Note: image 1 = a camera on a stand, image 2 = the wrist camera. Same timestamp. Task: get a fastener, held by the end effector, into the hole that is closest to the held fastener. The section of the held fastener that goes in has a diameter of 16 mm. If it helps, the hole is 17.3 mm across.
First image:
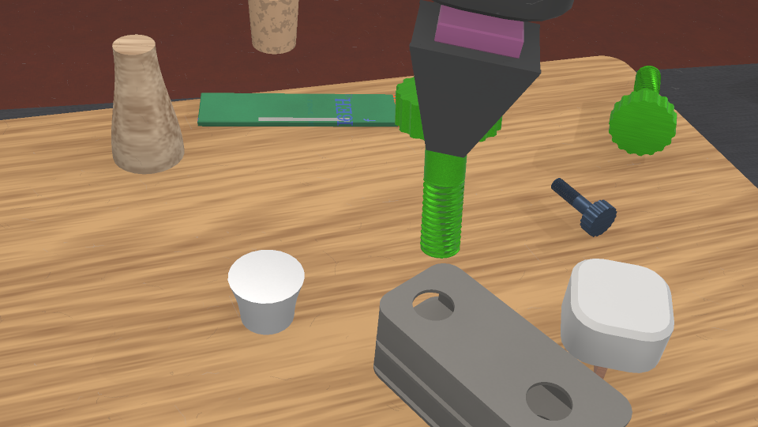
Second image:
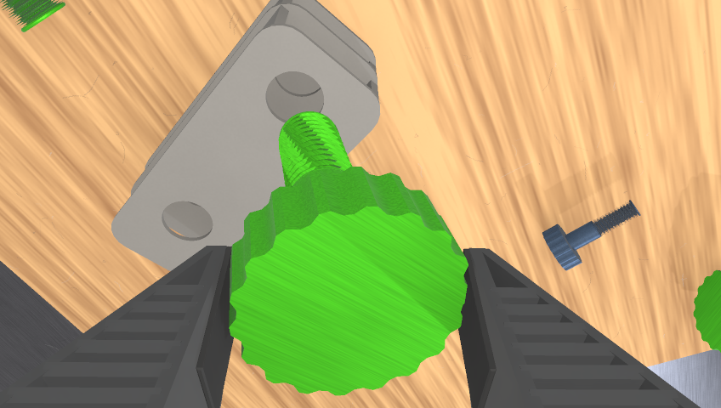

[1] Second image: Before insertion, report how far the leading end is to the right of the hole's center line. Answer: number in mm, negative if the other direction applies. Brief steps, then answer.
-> Leading end at [308, 138], hole at [294, 99]
Gap along the axis ≈ 25.9 mm
Pushed straight in, it lands at [314, 96]
Its miss has a component of 18.9 px right
Scale that way ≈ 3.4 px/mm
Offset = 18.9 / 3.4 = 5.6 mm
So: 5.6

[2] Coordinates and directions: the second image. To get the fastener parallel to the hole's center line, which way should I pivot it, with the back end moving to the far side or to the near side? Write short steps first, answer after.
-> Leading end at [308, 138]
50 mm back along its center line: [338, 252]
If it were straight, that would be at [290, 271]
The difference has a component of 22.7 px to the near side
At about 4.14 px/mm, that's 22.7 / 4.14 = 5.5 mm
Its back end leans asin(5.5 / 50) = 6° that way, so its leading end points to the far side
So: far side

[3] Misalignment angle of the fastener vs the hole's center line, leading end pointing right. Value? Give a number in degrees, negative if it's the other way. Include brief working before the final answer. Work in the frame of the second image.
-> Leading end at [308, 138]
50 mm back along its center line: [338, 252]
If it were straight, that would be at [290, 271]
The difference has a component of 43.3 px right
At about 5.5 px/mm, that's 43.3 / 5.5 = 7.9 mm
Its back end leans asin(7.9 / 50) = 9° that way, so its leading end points left
So: -9

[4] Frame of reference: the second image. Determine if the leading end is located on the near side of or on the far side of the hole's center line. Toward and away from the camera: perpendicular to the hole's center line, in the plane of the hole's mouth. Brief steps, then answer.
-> The second image: leading end at [308, 138], hole at [294, 99]
The first image: leading end at [439, 248], hole at [433, 304]
Let g be the gap along the axis, d the offset away from the second image's camera, and s the offset to the right in the second image
s ≈ 5.6 mm
In the second image it looks 9.1 mm out along the axis: 0.43 g + 0.9 d - 0.04 s = 9.1
In the first image it looks 22.2 mm out along the axis: 0.69 g - 0.12 d + 0.71 s = 22.2
Solving: g = 26.0 mm, d = -2.1 mm
So: near side
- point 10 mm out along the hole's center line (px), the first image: [436, 287]
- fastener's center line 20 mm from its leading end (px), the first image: [442, 203]
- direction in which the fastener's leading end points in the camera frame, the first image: [-0.02, 0.87, 0.50]
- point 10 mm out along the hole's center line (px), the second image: [291, 114]
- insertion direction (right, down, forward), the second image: [-0.01, -0.58, 0.81]
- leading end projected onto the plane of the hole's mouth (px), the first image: [432, 294]

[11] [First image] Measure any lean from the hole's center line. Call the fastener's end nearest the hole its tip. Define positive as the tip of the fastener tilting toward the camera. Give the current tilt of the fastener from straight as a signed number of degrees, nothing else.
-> 10
